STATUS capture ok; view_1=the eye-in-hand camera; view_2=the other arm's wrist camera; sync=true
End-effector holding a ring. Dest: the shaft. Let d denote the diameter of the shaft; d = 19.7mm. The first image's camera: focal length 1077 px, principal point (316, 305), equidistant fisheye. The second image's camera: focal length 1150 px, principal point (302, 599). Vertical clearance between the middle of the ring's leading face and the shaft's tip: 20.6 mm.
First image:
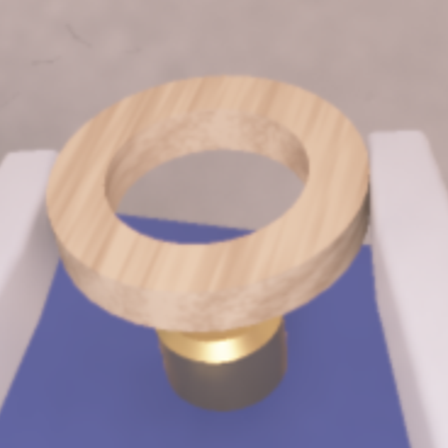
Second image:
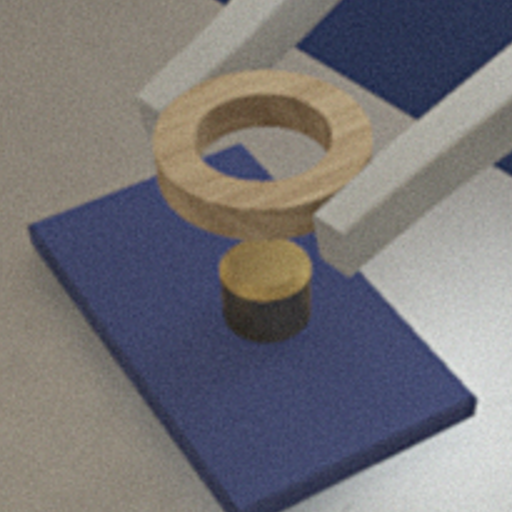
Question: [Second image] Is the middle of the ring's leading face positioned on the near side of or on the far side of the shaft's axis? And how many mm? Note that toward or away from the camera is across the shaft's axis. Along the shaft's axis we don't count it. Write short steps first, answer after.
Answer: The second image: leading end at (264, 169), shaft at (264, 260)
The first image: leading end at (212, 213), shaft at (216, 302)
Let g be the gap along the axis, d the offset away from the second image's camera, and s the offset to the right in the second image
s ≈ 0.6 mm
In the second image it looks 17.3 mm out along the axis: 0.75 g + 0.66 d = 17.3
In the first image it looks 12.0 mm out along the axis: 0.67 g - 0.58 d - 0.46 s = 12.0
Solving: g = 20.7 mm, d = 2.7 mm
Answer: 2.7 mm to the far side
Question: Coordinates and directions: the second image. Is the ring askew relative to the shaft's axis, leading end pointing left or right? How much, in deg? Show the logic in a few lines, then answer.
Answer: Leading end at (264, 169)
10 mm back along its center line: (262, 124)
If it were straight, that would be at (262, 124)
The difference has a component of 0.0 px right
At about 5.26 px/mm, that's 0.0 / 5.26 = 0.0 mm
Its upper end leans asin(0.0 / 10) = 0° that way
Answer: 0°
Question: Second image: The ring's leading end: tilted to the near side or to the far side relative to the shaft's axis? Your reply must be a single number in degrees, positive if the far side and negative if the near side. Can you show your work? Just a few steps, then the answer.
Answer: Leading end at (264, 169)
10 mm back along its center line: (262, 124)
If it were straight, that would be at (262, 124)
The difference has a component of 0.0 px to the far side
At about 3.29 px/mm, that's 0.0 / 3.29 = 0.0 mm
Its upper end leans asin(0.0 / 10) = 0° that way
Answer: 0
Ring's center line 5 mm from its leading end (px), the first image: (208, 185)
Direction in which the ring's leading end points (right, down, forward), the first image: [0.04, 0.66, 0.75]
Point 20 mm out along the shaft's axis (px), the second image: (261, 181)
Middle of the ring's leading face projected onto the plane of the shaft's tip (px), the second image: (267, 251)
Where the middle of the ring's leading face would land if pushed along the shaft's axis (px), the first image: (227, 313)
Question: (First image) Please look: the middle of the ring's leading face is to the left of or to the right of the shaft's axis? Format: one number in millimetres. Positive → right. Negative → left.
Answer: 1.3
